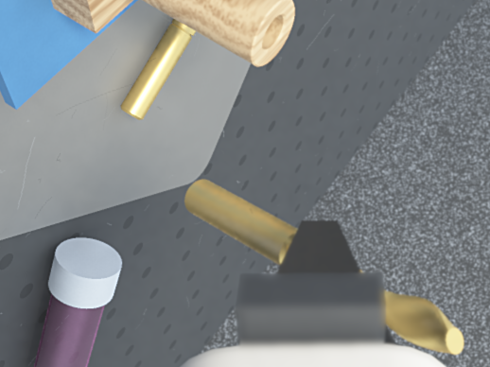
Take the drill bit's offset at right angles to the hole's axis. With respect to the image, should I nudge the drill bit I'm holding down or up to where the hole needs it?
up
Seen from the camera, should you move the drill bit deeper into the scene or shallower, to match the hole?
Deeper
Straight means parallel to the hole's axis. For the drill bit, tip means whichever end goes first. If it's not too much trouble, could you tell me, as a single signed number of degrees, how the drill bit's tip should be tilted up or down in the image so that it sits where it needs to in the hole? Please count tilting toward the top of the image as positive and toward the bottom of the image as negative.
+4°
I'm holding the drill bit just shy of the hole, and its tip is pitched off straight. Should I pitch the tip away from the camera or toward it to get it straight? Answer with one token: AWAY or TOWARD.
TOWARD
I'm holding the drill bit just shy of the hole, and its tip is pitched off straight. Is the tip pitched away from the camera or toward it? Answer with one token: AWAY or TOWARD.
AWAY
